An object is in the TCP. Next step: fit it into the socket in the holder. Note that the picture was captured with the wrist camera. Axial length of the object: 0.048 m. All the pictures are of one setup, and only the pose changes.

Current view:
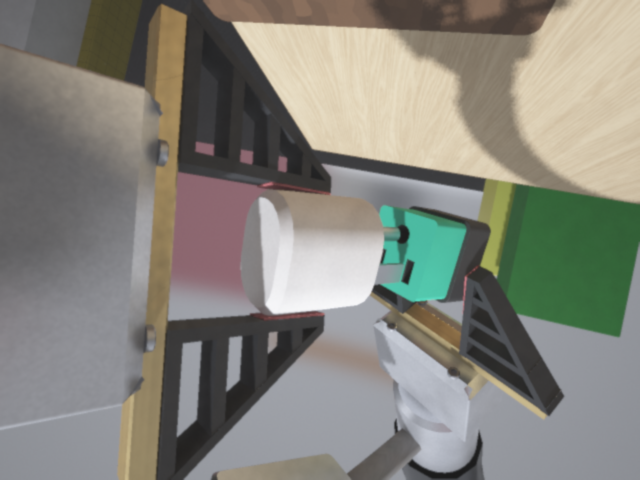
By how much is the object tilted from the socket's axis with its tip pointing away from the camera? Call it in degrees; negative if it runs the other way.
-2.9
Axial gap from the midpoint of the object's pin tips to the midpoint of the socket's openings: 3 mm

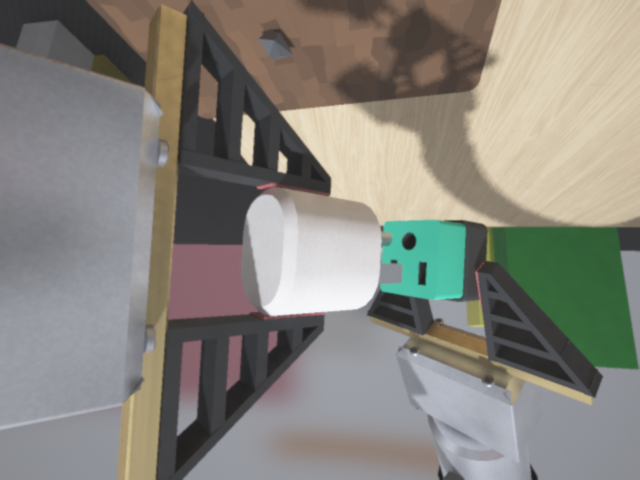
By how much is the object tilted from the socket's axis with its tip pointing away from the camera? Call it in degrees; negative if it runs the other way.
-0.1
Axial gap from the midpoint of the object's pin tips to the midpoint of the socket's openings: 11 mm

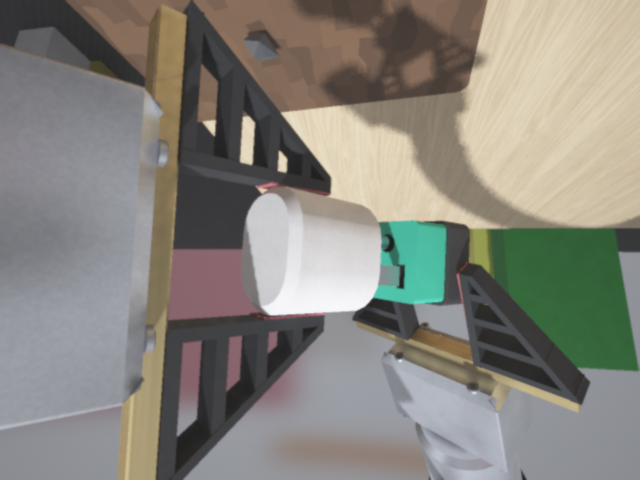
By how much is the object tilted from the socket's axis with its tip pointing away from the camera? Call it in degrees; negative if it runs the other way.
+2.9
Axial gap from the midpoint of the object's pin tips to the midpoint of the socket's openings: 2 mm

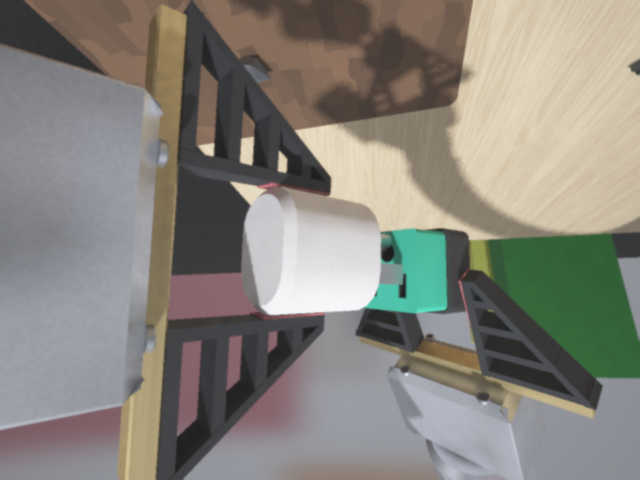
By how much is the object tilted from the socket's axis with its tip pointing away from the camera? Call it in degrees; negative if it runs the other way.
-0.1
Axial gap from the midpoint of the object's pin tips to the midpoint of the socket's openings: 1 mm

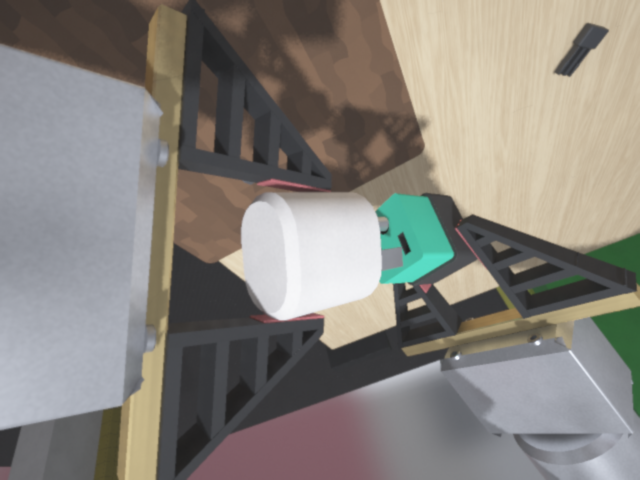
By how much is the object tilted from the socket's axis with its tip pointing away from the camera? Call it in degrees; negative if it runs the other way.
+7.2
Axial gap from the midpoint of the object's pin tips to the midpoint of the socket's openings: 10 mm

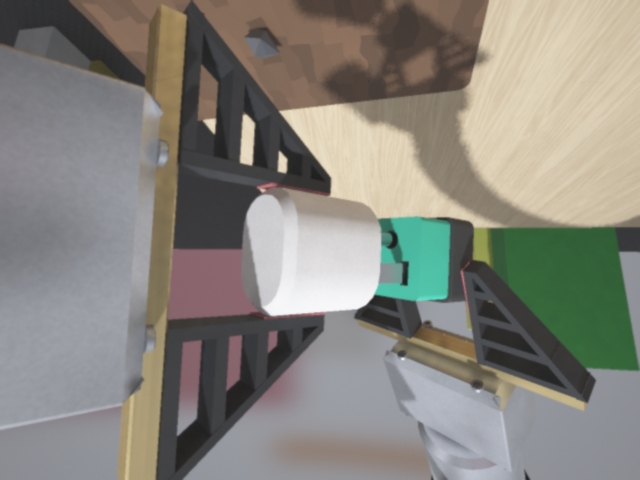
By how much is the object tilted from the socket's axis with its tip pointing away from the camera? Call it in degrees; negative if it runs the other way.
0.0
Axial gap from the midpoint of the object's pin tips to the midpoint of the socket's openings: 2 mm

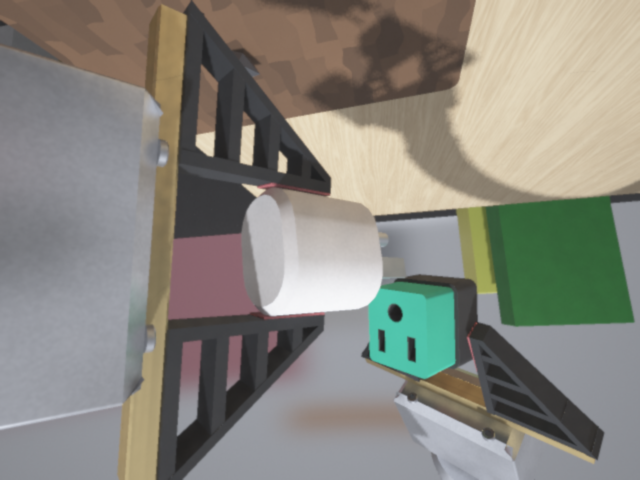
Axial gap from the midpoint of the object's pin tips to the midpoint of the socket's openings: 1 mm

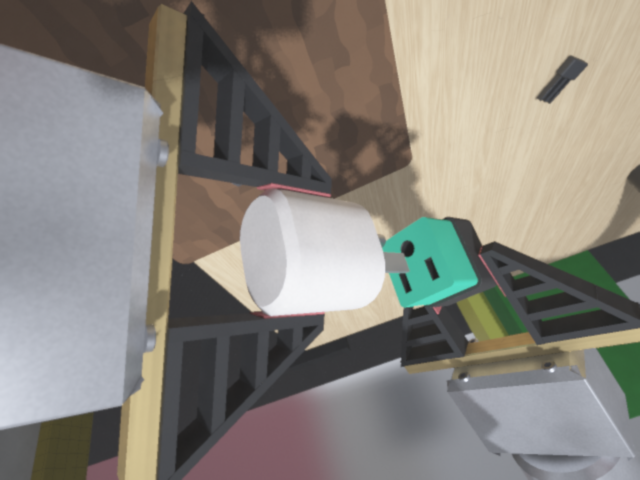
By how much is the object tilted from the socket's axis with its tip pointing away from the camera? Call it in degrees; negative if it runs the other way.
-0.7
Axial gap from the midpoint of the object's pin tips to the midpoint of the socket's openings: 17 mm
